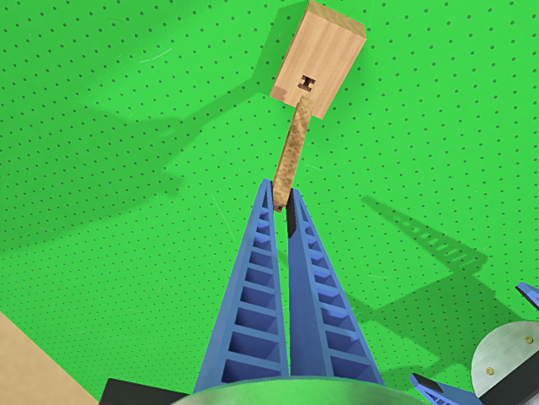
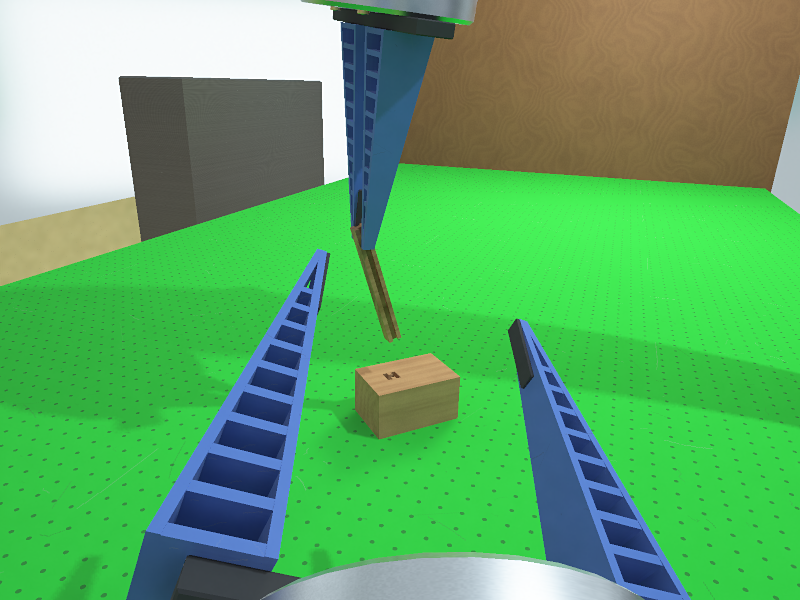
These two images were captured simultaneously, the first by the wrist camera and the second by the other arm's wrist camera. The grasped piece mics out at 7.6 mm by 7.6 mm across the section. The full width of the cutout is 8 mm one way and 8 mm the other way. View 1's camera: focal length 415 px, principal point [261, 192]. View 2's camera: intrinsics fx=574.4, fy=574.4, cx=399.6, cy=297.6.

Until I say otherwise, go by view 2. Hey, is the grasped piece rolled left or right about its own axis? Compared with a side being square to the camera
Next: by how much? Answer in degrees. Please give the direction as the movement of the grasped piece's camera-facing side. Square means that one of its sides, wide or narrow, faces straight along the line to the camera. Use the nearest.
Can't tell exactly from this view: somewhere between 12° left and 24° right. I'd look again from closer, or from another side.
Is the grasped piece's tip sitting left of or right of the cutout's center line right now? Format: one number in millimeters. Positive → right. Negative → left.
0
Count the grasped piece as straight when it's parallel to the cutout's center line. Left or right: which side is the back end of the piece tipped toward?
Left
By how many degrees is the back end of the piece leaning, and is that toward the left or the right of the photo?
15°, toward the left.
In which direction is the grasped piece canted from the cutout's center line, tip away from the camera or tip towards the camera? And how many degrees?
7° away
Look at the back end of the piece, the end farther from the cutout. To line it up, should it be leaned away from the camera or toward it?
Away
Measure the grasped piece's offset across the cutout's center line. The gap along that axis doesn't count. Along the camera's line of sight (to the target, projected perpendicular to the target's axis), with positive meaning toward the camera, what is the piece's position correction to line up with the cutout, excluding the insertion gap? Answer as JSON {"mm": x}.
{"mm": -1}
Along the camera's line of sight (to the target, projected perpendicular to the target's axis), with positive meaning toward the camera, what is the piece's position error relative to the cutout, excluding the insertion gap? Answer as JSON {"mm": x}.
{"mm": 1}
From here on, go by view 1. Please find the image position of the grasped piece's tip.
[305, 102]
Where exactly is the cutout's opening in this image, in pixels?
[306, 83]
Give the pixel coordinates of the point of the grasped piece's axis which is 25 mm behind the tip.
[296, 135]
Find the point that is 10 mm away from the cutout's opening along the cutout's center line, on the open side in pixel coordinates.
[305, 90]
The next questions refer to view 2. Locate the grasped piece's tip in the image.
[392, 337]
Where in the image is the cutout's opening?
[391, 375]
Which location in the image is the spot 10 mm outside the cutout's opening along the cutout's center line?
[391, 360]
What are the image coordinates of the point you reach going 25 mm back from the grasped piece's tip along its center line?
[381, 300]
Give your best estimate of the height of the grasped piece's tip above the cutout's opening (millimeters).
25
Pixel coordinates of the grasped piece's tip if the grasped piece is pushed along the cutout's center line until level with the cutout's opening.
[392, 376]
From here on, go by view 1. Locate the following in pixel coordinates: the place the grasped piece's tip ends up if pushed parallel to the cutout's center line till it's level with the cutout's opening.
[308, 84]
